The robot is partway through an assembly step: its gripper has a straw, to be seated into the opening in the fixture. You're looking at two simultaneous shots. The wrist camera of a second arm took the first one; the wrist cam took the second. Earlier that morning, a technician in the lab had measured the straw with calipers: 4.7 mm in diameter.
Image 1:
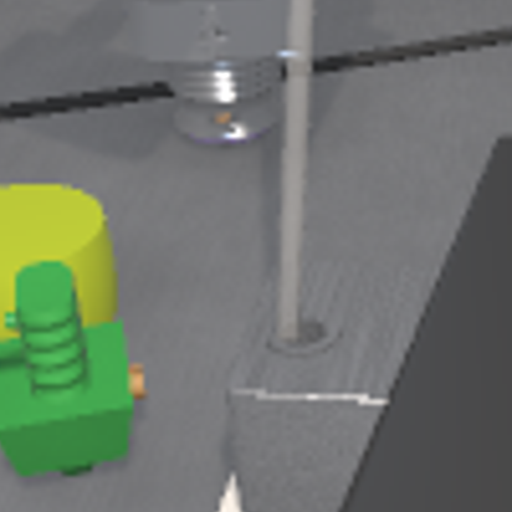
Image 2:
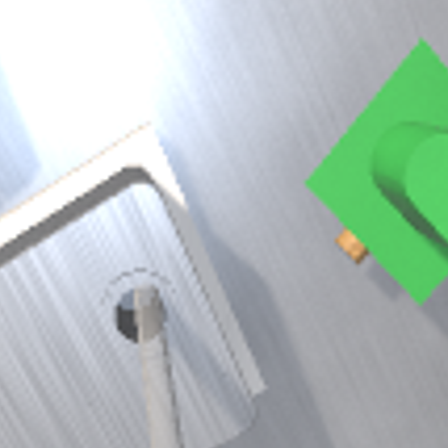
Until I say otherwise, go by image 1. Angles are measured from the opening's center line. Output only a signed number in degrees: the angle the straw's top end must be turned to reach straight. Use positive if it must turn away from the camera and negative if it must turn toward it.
-7.8
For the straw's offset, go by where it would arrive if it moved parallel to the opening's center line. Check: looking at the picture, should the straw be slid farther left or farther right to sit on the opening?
Farther right
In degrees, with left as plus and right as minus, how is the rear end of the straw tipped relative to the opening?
-6.9°
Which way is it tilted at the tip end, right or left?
left
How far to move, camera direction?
1.8 mm away from the camera.
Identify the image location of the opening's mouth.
(302, 332)
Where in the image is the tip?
(287, 336)
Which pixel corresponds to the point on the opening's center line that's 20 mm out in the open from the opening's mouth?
(295, 249)
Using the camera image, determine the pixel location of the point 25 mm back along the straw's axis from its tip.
(292, 222)
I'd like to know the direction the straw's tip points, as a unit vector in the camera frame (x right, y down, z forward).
[-0.08, 0.93, 0.35]
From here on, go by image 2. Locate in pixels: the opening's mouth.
(139, 315)
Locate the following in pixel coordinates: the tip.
(146, 295)
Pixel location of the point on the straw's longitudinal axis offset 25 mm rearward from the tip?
(154, 352)
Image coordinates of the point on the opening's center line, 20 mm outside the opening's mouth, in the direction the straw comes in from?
(145, 339)
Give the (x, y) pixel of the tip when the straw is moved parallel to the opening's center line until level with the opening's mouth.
(146, 295)
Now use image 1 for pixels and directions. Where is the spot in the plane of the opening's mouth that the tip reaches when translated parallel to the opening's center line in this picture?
(287, 338)
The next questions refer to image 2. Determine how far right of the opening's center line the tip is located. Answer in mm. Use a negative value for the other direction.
+1.1
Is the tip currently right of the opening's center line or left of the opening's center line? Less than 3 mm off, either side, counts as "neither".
neither
